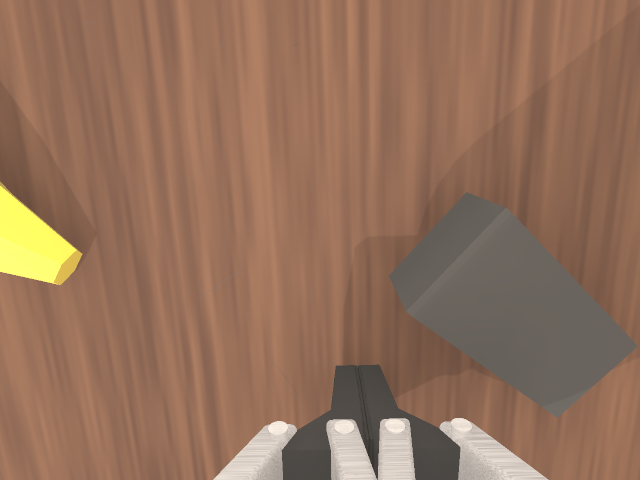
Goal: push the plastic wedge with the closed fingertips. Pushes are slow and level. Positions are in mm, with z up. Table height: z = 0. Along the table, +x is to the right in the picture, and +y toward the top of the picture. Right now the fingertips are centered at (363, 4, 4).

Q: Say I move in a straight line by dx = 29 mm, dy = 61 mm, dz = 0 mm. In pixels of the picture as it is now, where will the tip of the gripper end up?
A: (471, 190)

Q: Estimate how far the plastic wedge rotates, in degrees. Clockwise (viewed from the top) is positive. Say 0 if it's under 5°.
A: 62

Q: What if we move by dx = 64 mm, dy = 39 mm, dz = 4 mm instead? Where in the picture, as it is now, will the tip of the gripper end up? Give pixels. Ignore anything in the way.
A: (593, 274)
